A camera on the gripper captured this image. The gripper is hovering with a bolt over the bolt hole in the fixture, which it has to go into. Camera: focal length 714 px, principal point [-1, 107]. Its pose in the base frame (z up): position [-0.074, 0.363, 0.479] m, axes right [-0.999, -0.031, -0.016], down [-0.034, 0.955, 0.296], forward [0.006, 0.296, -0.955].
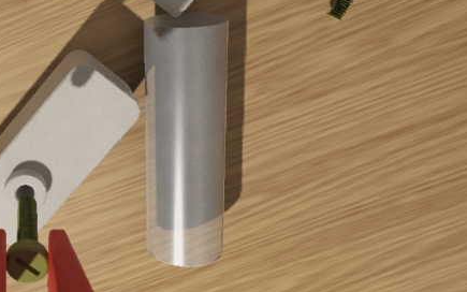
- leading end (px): [27, 203]
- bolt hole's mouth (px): [25, 194]
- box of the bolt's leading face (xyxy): [17, 195, 36, 211]
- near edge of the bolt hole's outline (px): [25, 185]
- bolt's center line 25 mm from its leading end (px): [27, 260]
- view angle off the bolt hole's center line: 24°
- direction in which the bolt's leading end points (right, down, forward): [0.04, -0.37, 0.93]
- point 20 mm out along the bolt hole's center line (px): [27, 225]
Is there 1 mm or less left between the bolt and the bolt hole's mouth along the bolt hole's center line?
no
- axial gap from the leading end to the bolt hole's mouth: 26 mm
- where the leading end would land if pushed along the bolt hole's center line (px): [25, 165]
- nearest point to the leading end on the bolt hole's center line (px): [27, 235]
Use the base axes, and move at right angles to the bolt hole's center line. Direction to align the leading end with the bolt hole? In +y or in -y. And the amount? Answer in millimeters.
+y, 9 mm
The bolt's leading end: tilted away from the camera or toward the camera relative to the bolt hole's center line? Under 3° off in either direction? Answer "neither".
toward
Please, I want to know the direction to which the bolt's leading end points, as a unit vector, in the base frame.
[-0.02, -0.08, -1.00]
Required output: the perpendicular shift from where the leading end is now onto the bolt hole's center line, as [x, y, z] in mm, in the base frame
[-0.4, 8.8, 0.0]
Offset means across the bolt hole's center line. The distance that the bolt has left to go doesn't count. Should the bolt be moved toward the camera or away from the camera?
away from the camera
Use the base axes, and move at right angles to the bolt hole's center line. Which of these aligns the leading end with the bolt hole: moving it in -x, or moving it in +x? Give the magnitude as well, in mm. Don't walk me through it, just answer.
0 mm
